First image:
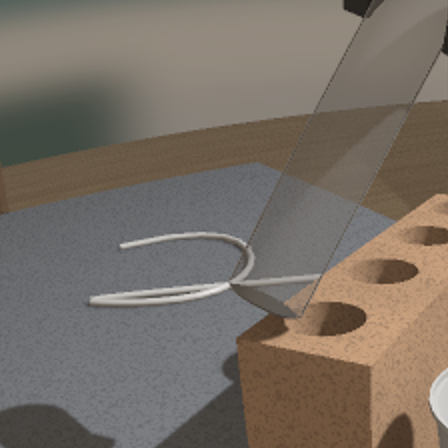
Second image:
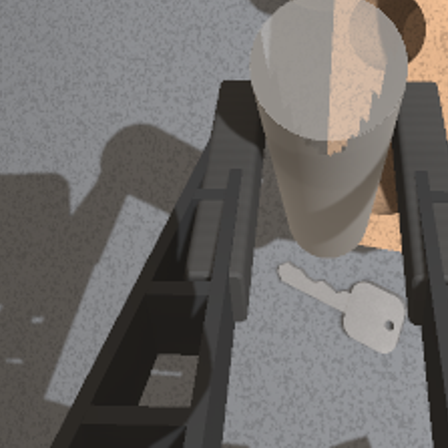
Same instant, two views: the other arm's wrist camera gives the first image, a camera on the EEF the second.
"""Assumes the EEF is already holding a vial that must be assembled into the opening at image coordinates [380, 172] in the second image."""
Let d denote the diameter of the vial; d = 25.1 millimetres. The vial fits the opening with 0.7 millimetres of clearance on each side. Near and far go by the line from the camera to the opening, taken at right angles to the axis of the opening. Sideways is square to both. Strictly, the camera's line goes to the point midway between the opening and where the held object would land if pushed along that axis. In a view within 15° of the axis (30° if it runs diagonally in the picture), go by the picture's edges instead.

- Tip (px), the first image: (264, 301)
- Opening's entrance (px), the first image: (325, 318)
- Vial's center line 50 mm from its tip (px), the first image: (338, 155)
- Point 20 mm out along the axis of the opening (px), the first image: (322, 259)
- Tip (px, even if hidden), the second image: (328, 216)
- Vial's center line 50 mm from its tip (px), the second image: (328, 179)
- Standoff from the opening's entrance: 9.3 mm
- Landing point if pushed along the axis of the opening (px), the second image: (339, 210)
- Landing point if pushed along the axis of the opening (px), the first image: (266, 328)

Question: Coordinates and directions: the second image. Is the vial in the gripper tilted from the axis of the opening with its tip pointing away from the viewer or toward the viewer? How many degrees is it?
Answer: Away, 30 degrees

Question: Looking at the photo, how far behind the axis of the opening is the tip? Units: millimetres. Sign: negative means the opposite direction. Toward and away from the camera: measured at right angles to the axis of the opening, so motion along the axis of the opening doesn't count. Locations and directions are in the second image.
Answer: 18.6

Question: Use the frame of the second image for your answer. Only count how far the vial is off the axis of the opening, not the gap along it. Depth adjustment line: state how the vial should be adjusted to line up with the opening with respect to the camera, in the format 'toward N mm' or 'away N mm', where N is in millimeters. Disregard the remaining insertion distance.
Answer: toward 18.6 mm

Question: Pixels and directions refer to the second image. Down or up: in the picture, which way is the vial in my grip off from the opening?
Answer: down

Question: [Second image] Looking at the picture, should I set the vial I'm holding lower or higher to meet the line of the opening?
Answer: higher

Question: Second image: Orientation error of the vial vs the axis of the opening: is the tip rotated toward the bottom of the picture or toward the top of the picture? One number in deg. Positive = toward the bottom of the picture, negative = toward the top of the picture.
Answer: 10

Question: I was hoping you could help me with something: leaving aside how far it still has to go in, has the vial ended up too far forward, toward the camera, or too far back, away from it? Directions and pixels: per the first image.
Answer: forward

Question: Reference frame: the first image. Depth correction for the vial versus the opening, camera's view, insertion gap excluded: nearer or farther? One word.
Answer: farther
